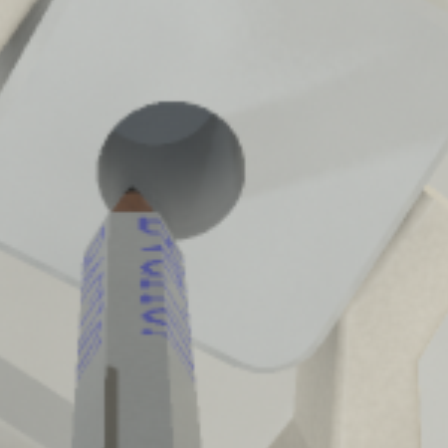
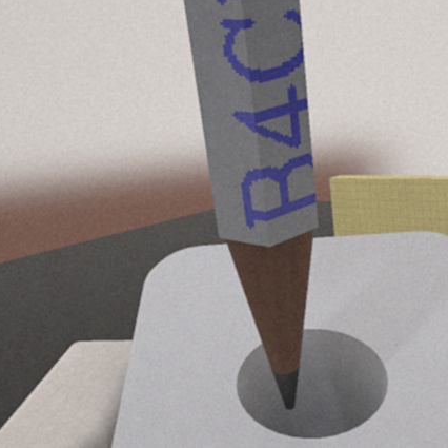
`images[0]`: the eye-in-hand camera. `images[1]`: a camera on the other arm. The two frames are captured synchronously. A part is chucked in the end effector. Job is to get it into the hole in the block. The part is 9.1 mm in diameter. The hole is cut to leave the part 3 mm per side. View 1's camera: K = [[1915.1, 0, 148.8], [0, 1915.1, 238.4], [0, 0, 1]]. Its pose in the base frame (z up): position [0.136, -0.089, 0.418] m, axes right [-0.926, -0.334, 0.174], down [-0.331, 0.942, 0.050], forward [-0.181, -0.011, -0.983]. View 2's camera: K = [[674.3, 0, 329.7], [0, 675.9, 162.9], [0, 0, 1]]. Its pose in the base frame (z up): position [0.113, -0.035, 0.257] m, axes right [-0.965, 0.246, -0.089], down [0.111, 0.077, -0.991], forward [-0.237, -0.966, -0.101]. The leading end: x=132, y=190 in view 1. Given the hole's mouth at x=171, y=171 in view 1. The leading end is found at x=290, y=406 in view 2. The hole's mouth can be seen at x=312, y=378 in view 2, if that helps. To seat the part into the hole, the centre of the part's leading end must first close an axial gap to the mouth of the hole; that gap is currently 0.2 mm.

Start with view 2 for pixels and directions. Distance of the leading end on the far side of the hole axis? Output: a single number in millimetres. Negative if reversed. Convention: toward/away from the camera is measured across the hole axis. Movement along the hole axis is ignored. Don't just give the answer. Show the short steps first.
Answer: View 2: leading end at x=290, y=406, hole at x=312, y=378
View 1: leading end at x=132, y=190, hole at x=171, y=171
Let g be the gap along the axis, d the offset away from view 2's camera, and s the offset to the right in view 2
s ≈ -2.2 mm
In view 2 it looks -2.5 mm out along the axis: 0.73 g + 0.68 d + 0.01 s = -2.5
In view 1 it looks 1.2 mm out along the axis: 0.35 g - 0.68 d + 0.64 s = 1.2
Solving: g = 0.1 mm, d = -3.8 mm
So: -3.8
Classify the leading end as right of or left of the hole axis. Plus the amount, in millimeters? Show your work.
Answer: Leading end at x=290, y=406, hole at x=312, y=378
Gap along the axis ≈ 0.2 mm
Pushed straight in, it lands at x=290, y=407
Its miss has a component of 22.9 px left
Scale that way ≈ 10.38 px/mm
Offset = 22.9 / 10.38 = 2.2 mm
So: left, 2.2 mm
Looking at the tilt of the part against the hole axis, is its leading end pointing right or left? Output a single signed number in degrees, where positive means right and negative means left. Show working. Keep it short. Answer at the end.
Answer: Leading end at x=290, y=406
30 mm back along its center line: x=254, y=101
If it were straight, that would be at x=280, y=105
The difference has a component of 26.4 px left
At about 13.33 px/mm, that's 26.4 / 13.33 = 2.0 mm
Its back end leans asin(2.0 / 30) = 4° that way, so its leading end points right
So: 4
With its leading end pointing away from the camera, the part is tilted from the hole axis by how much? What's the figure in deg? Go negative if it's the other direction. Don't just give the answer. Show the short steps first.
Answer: If it were straight, the part would be seen about 45° from end-on
It's seen about 47° from end-on
Its back end leans 47 - 45 = 2° away from the camera, so its leading end points toward the camera
So: -2
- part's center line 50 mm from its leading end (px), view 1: x=135, y=380
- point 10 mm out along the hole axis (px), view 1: x=177, y=207
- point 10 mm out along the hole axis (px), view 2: x=311, y=295
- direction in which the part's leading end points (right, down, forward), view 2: [0.07, 0.91, 0.40]
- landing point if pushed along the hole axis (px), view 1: x=132, y=190
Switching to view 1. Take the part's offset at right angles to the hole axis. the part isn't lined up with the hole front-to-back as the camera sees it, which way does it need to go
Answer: forward, toward the camera
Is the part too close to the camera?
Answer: No.
